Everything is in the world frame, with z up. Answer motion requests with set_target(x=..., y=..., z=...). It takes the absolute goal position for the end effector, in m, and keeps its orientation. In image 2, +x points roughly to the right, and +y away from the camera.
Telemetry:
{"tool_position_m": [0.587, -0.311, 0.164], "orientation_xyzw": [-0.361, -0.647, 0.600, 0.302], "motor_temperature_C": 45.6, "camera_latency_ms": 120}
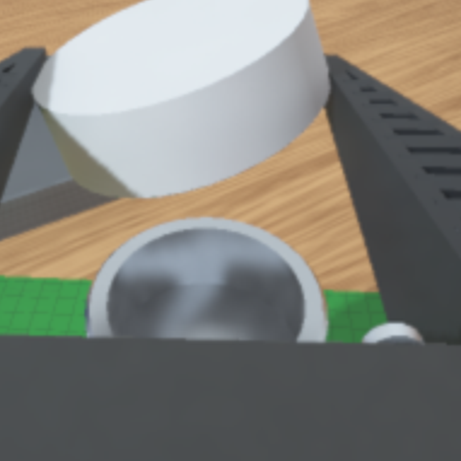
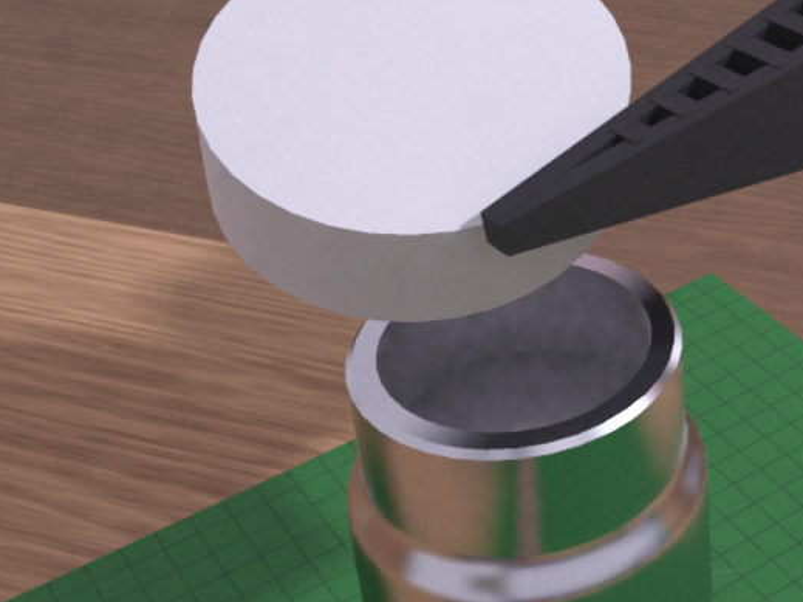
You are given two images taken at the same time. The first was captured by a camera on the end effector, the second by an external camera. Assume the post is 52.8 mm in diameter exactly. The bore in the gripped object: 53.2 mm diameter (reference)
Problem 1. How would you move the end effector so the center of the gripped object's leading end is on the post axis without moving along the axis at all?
set_target(x=0.597, y=-0.302, z=0.164)
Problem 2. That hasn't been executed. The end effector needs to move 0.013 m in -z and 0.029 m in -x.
set_target(x=0.558, y=-0.311, z=0.151)
